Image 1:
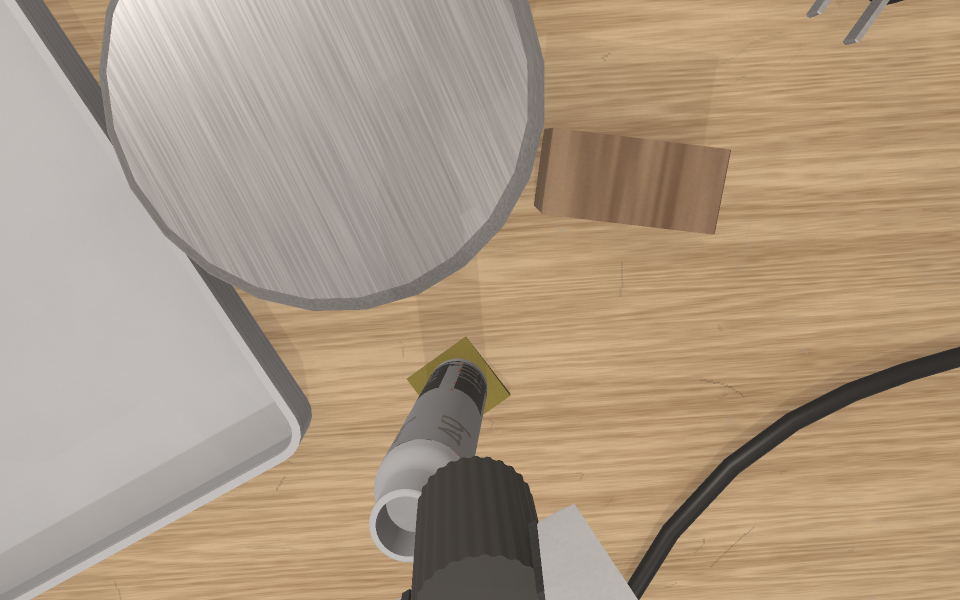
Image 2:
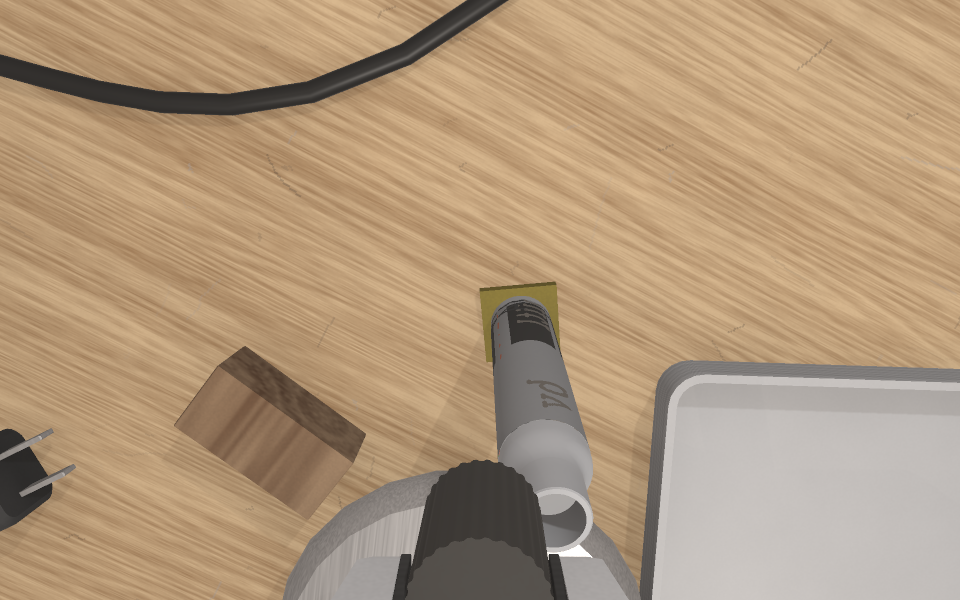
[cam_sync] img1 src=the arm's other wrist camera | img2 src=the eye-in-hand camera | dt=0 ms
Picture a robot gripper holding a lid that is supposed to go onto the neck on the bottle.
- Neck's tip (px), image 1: (406, 526)
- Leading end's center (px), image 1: (475, 509)
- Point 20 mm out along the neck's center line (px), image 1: (384, 587)
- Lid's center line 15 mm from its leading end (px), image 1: (480, 564)
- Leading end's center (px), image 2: (482, 515)
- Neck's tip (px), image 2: (554, 521)
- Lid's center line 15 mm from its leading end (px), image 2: (480, 561)
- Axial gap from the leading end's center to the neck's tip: 1.8 mm
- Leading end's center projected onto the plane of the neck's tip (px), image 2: (482, 508)
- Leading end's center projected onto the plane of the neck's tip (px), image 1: (476, 504)
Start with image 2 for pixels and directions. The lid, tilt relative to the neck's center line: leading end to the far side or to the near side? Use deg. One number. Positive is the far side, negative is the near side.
10
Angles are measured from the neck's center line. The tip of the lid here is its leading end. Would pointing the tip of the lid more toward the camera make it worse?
No
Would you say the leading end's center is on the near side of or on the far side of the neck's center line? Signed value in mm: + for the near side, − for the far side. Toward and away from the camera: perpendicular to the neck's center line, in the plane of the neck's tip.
3.8
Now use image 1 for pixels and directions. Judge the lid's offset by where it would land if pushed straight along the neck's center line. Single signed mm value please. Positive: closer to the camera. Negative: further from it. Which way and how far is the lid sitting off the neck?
7.2
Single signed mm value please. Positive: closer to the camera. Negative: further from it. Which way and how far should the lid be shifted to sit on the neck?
-7.2
